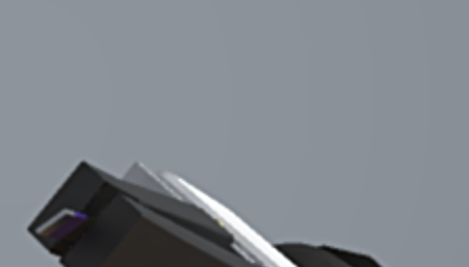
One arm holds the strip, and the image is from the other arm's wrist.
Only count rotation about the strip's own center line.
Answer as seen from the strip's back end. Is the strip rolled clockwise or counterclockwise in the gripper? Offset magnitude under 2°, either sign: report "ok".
counterclockwise
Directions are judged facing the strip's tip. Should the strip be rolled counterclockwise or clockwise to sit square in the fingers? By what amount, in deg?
counterclockwise, 18°
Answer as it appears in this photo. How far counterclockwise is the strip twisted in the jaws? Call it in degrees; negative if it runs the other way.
-18
